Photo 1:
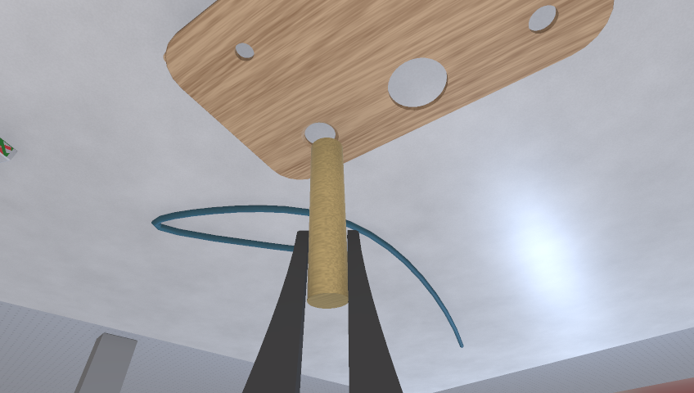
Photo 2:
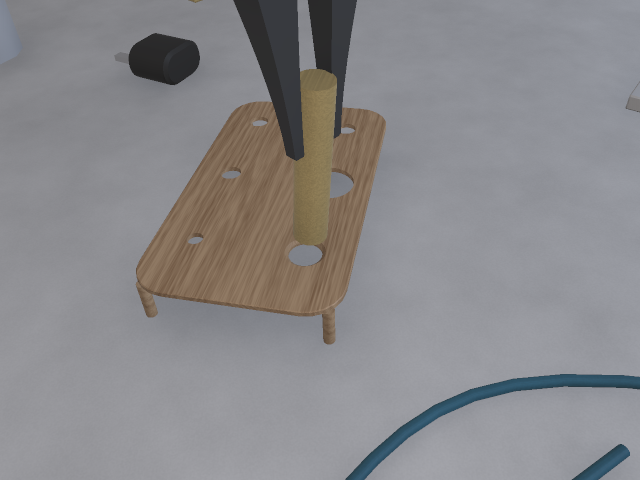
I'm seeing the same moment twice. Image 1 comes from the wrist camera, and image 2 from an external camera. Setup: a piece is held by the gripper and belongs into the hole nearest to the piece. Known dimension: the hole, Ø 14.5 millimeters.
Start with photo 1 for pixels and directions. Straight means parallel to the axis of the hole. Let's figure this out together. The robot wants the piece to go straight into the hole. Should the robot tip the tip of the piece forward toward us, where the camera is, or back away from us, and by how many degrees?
Back away from us, 4 degrees.

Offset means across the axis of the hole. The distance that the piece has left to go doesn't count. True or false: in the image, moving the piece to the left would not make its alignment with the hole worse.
True
